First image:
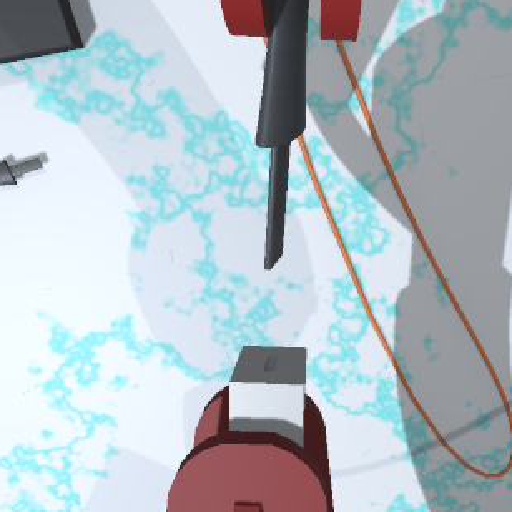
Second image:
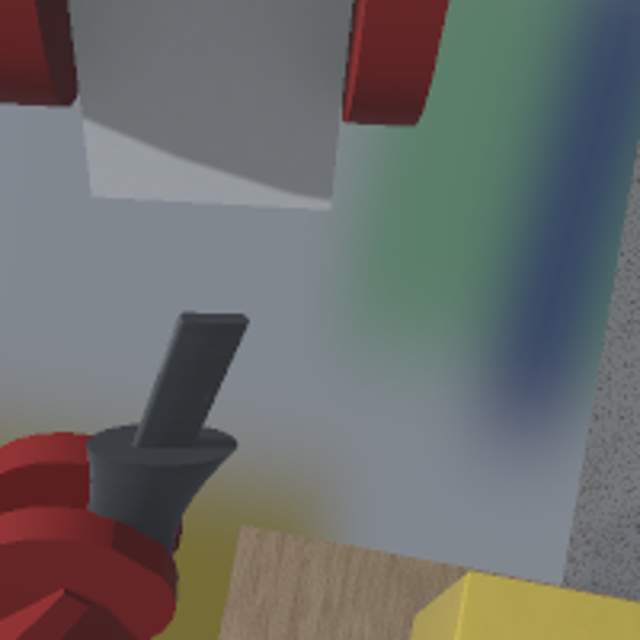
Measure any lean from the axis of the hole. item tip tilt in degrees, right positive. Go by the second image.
15
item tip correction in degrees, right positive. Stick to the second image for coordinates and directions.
-15
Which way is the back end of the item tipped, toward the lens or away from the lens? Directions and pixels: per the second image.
Away from the lens
